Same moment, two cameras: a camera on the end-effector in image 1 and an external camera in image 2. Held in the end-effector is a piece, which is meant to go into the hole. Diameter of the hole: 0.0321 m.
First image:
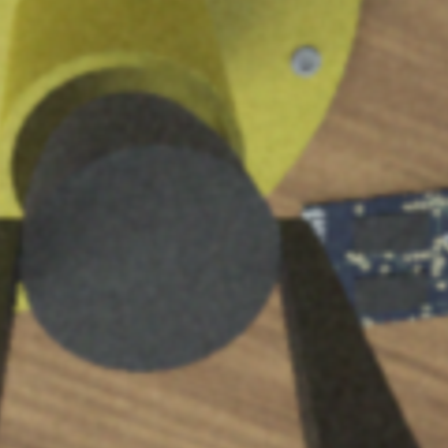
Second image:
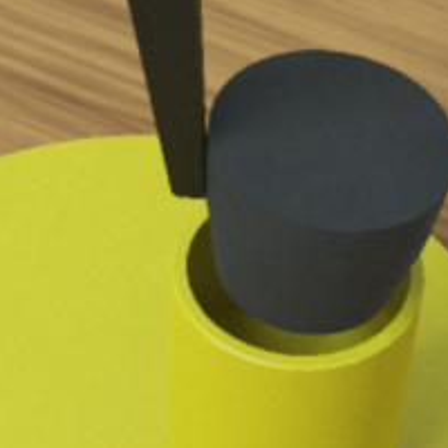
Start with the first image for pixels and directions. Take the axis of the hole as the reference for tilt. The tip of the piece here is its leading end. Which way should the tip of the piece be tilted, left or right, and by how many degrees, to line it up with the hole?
Right, 4.2 degrees
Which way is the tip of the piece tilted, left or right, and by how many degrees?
Left, 4.2 degrees
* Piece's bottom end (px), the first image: (129, 175)
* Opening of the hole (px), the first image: (121, 171)
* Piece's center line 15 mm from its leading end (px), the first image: (142, 225)
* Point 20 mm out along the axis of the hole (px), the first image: (127, 239)
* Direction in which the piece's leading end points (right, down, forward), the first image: [-0.13, -0.50, 0.85]
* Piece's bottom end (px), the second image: (306, 263)
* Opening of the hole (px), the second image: (298, 267)
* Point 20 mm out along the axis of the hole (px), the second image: (308, 168)
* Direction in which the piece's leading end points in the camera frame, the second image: [-0.12, 0.62, 0.78]
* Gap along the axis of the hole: 1 mm
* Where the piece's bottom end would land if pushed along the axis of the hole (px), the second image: (305, 268)
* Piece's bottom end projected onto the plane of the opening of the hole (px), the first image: (129, 171)
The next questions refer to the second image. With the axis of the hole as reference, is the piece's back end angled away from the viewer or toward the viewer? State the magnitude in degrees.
0.0°
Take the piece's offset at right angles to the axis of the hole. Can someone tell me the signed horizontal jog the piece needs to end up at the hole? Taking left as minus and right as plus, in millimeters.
-1 mm
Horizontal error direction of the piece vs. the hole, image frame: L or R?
R
